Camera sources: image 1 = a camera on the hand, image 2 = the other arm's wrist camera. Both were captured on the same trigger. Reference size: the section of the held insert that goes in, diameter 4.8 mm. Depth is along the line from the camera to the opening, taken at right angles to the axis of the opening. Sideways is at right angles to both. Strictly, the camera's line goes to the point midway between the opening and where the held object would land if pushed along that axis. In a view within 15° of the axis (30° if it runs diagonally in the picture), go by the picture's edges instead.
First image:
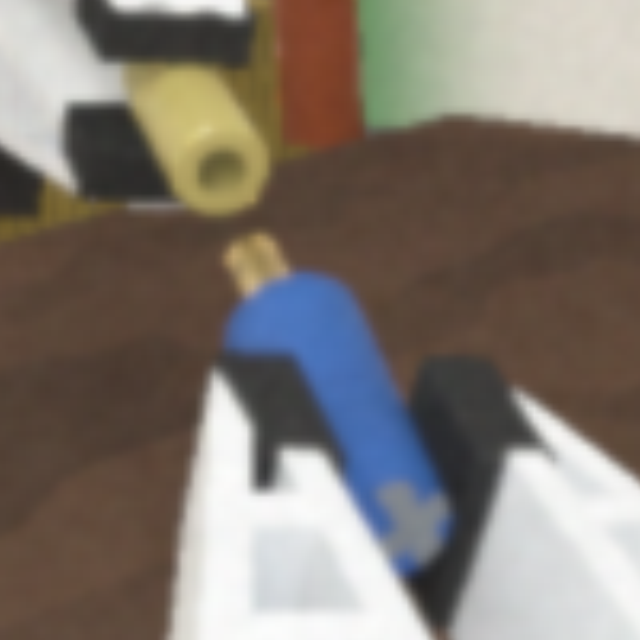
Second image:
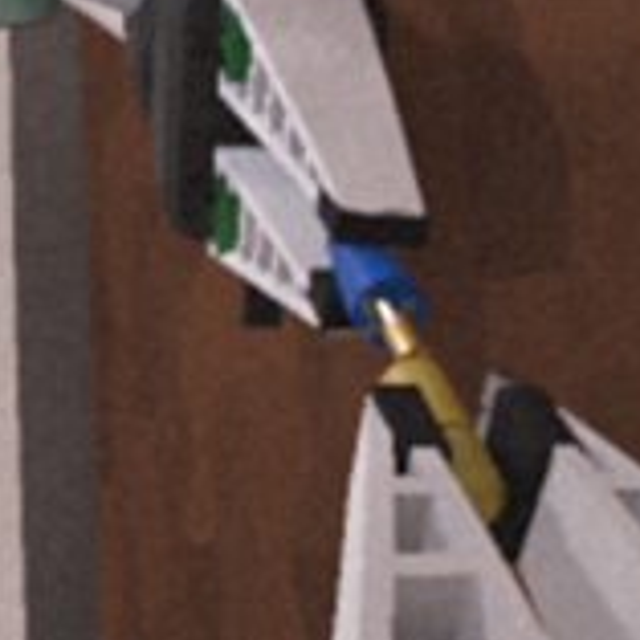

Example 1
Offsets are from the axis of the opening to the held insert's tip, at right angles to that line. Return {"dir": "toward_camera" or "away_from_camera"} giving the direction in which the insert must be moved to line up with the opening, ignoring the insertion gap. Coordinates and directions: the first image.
{"dir": "toward_camera"}

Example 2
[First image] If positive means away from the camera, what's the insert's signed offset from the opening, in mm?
+3.9 mm
